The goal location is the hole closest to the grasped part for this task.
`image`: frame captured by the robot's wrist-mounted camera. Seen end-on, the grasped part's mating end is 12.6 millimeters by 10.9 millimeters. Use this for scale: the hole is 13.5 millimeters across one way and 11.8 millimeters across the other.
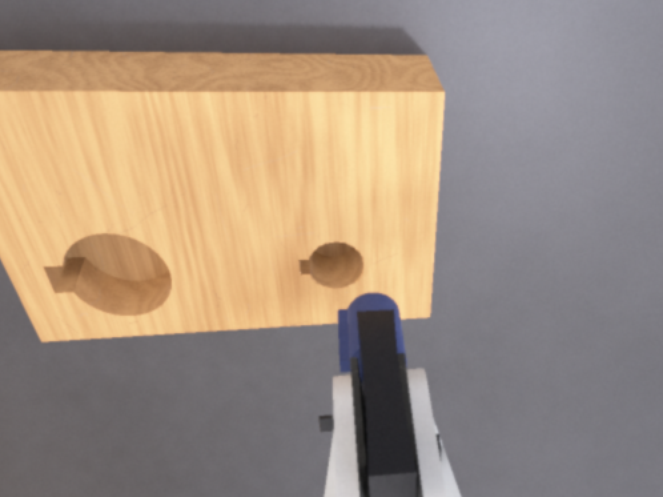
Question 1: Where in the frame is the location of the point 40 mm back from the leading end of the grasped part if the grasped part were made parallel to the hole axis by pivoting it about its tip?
[399, 463]
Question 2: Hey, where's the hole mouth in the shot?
[336, 266]
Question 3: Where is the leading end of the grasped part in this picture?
[373, 312]
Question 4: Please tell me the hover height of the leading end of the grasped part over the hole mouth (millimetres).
13.5 mm
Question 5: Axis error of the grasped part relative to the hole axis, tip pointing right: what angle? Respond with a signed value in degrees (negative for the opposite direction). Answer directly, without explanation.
3
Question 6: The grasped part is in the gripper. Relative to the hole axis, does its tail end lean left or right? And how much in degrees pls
left, 3 deg
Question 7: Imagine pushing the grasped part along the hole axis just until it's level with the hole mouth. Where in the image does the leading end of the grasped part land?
[366, 274]
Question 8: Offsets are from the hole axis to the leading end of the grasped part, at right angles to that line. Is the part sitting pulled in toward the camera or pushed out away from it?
Pushed out away from the camera, 3.0 mm.
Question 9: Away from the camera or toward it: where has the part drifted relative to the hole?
Away from it
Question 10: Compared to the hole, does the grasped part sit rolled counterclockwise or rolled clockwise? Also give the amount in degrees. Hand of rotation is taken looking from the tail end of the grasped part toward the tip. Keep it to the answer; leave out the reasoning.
counterclockwise, 2 deg
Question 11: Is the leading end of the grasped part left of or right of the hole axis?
right
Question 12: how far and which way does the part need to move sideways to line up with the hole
6.2 mm left
